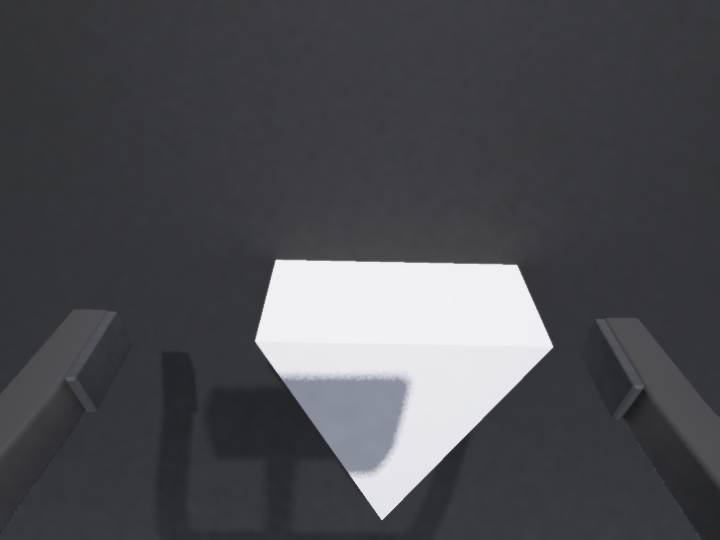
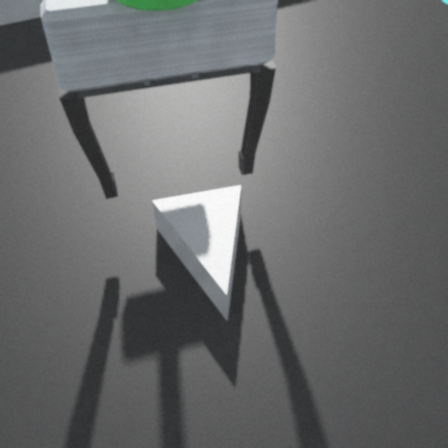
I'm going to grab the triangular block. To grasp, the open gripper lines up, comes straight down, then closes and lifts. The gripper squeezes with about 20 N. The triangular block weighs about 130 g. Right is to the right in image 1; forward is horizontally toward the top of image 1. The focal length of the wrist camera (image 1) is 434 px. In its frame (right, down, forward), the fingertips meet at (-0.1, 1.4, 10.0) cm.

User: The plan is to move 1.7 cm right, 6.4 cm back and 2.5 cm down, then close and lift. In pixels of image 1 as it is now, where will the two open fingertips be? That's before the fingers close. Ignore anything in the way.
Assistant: (259, 397) and (546, 401)

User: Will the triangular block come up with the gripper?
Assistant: Yes.
